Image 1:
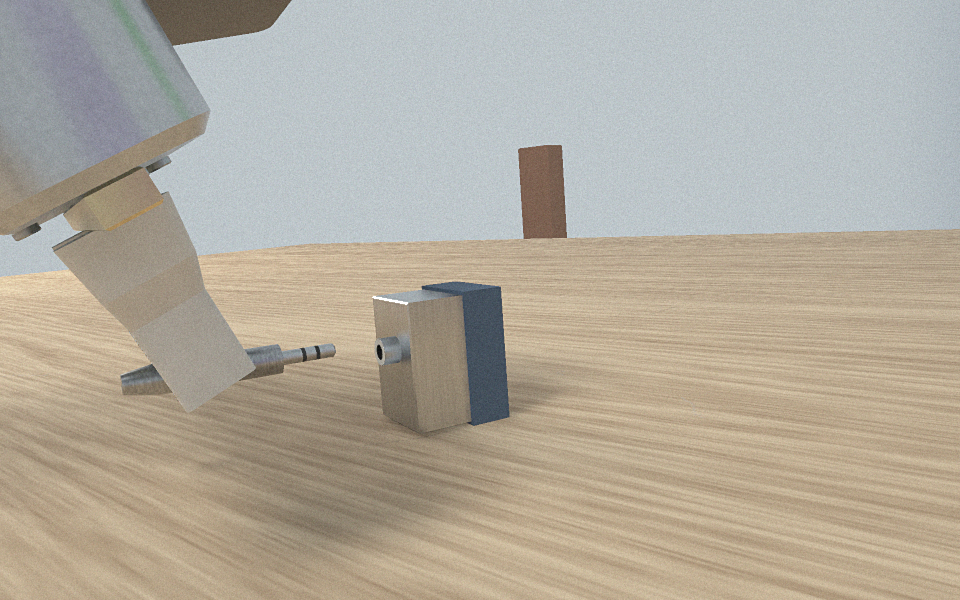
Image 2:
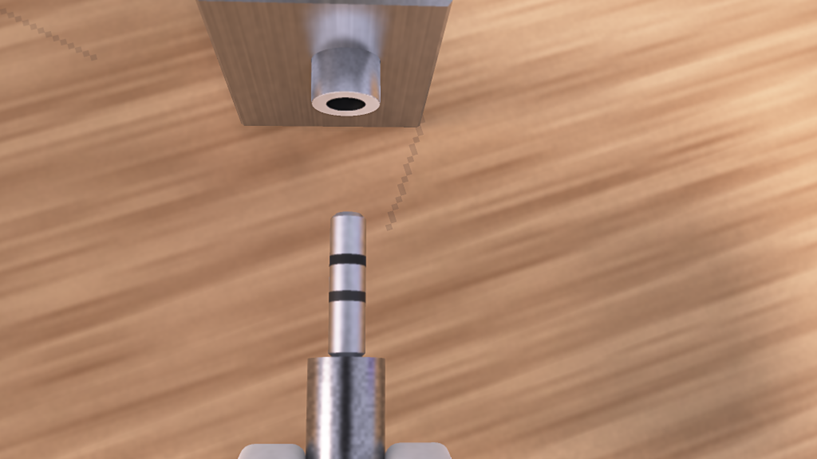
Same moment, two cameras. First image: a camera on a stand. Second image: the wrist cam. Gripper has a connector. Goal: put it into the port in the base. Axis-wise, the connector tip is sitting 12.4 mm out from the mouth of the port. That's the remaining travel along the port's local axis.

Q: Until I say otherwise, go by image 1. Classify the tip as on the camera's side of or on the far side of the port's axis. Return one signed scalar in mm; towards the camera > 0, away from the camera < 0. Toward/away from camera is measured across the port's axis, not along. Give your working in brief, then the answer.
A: Image 1: tip at (334, 349), port at (379, 352)
Image 2: tip at (348, 214), port at (345, 104)
Let g be the gap along the axis, d the offset away from image 1's camera, and s the offset downward in image 1
s ≈ -2.6 mm
In image 1 it looks 11.2 mm out along the axis: 0.93 g + 0.37 d = 11.2
In image 2 it looks 0.2 mm across the axis (right is positive): -0.98 d + 0.2 s = 0.2
Solving: g = 12.3 mm, d = -0.7 mm
=> 0.7
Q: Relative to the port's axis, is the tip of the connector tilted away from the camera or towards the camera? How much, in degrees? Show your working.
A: If it were straight, the connector would be seen about 71° from end-on
It's seen about 72° from end-on
Its back end leans 72 - 71 = 1° away from the camera, so its tip points towards the camera
=> 1 degree towards
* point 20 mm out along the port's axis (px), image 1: (305, 365)
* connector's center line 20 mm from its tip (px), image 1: (254, 362)
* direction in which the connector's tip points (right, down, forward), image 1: [0.86, -0.13, 0.49]
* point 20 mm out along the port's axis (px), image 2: (346, 295)
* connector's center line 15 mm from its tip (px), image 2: (346, 369)
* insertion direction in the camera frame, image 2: [-0.02, -0.98, 0.19]
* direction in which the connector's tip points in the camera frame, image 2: [0.00, -0.98, 0.19]
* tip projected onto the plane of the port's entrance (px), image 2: (348, 94)
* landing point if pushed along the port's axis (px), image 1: (379, 342)
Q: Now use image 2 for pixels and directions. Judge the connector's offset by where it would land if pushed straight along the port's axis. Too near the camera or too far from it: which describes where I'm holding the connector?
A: Too near the camera.
